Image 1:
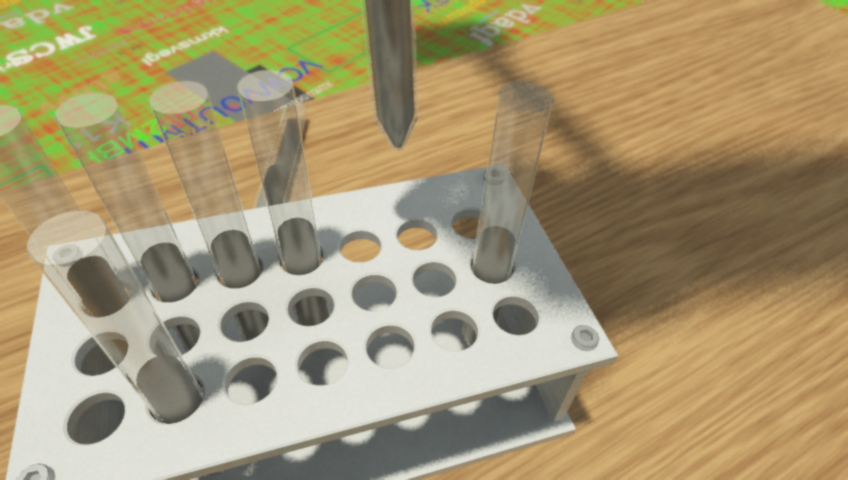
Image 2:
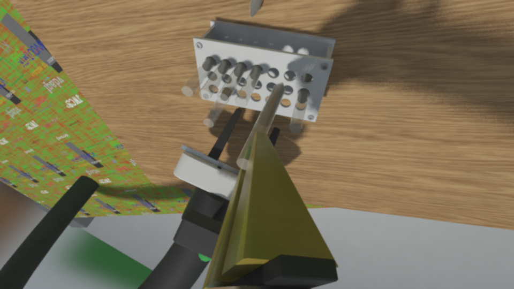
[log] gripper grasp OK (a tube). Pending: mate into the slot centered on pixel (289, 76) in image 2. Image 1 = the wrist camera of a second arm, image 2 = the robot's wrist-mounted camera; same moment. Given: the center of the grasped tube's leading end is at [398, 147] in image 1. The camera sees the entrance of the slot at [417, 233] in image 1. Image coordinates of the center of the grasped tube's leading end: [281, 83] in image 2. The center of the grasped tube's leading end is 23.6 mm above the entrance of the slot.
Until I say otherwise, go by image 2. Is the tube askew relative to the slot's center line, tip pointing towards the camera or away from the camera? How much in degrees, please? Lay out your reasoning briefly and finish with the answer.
If it were straight, the tube would be seen about 33° from end-on
It's seen about 33° from end-on
Its rear end leans 33 - 33 = 0°
Answer: 0°

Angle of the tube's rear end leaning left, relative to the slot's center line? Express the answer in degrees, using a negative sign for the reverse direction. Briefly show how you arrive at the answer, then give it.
Tip at [281, 83]
50 mm back along its center line: [264, 122]
If it were straight, that would be at [267, 123]
The difference has a component of 3.9 px left
At about 1.5 px/mm, that's 3.9 / 1.5 = 2.6 mm
Its rear end leans asin(2.6 / 50) = 3° that way, so its tip points right
Answer: 3

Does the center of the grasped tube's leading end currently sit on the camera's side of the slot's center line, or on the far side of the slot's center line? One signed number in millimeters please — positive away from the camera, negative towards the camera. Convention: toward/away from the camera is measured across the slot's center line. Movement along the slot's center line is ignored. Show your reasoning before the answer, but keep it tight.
Image 2: tip at [281, 83], slot at [289, 76]
Image 1: tip at [398, 147], slot at [417, 233]
Let g be the gap along the axis, d the offset away from image 2's camera, and s the offset to the right in image 2
s ≈ -4.3 mm
In image 2 it looks 7.1 mm out along the axis: 0.52 g + 0.85 d + 0.02 s = 7.1
In image 1 it looks 19.6 mm out along the axis: 0.67 g - 0.74 d + 0.12 s = 19.6
Solving: g = 23.5 mm, d = -5.9 mm
Answer: -5.9

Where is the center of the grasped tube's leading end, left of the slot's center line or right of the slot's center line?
left
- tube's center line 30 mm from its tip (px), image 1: [389, 24]
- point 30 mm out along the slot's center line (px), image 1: [420, 141]
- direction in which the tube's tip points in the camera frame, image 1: [0.02, 0.66, 0.75]
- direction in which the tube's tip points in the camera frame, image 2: [0.31, -0.68, 0.66]
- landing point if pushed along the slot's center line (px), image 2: [287, 68]
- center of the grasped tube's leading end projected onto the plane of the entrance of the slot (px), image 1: [398, 218]
